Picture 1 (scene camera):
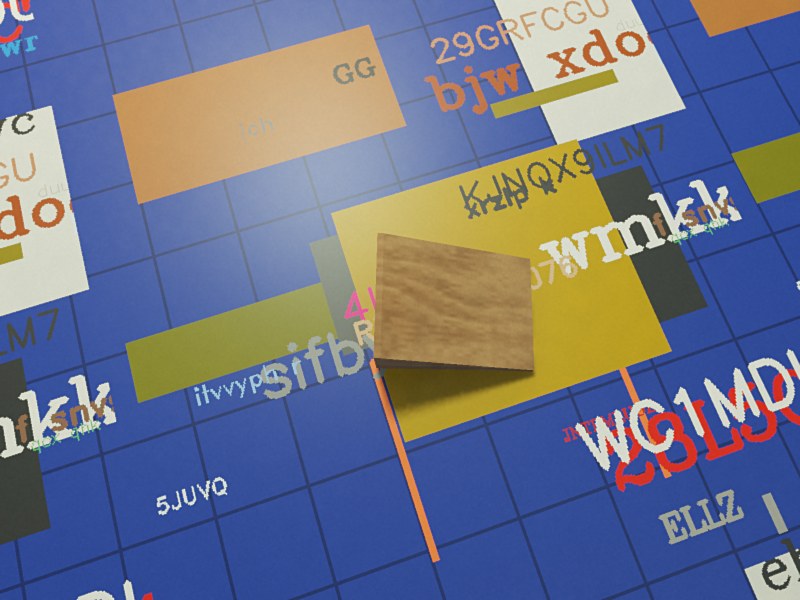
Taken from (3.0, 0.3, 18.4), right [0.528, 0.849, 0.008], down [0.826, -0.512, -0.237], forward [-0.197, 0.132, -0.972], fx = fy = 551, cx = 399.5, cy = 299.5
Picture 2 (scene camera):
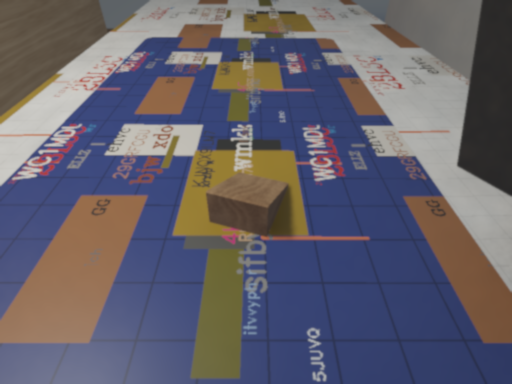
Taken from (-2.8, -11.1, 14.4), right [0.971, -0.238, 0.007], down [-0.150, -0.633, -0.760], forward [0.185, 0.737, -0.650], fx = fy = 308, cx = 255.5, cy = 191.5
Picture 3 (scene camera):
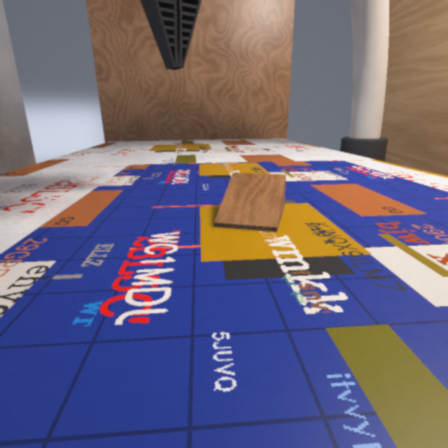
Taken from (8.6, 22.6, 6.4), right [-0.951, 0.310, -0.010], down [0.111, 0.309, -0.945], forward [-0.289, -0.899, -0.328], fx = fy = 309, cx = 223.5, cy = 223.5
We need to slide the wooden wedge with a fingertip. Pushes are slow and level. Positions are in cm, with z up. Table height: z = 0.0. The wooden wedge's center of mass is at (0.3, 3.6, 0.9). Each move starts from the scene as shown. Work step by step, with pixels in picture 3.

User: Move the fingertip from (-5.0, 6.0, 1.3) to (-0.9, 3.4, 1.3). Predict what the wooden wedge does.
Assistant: Center of mass: (254, 201)
Path: (342, 197) to (269, 194)
Looking along the push, its line passes 0.8 cm right of the center of mass.
Pushing on the right turns it counterclockwise.
Answer: It slides, and turns counterclockwise by about 25° (seen from above).

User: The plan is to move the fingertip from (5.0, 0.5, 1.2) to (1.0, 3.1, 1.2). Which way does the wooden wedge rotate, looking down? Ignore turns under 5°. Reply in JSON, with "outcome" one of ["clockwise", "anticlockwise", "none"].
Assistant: Center of mass: (254, 201)
Path: (177, 193) to (242, 197)
The line of the push goes through the center of mass.
That leaves almost no lever to turn it.
Answer: {"outcome": "none"}

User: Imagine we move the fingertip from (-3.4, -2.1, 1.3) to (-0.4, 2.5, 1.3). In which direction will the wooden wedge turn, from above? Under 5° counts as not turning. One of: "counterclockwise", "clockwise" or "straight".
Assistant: Center of mass: (254, 201)
Path: (267, 177) to (257, 191)
The line of the push goes through the center of mass.
That leaves almost no lever to turn it.
Answer: straight

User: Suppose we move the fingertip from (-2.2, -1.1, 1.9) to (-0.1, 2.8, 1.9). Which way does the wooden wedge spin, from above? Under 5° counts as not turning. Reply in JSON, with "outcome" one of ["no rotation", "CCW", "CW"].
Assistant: Center of mass: (254, 201)
Path: (259, 173) to (255, 184)
The line of the push goes through the center of mass.
That leaves almost no lever to turn it.
Answer: {"outcome": "no rotation"}

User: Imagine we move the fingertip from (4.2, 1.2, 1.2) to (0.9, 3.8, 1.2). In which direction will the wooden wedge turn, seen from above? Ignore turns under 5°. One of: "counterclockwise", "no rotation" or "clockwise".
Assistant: Center of mass: (254, 201)
Path: (190, 194) to (247, 198)
Looking along the push, its line passes 0.5 cm right of the center of mass.
Pushing on the right turns it counterclockwise.
Answer: counterclockwise
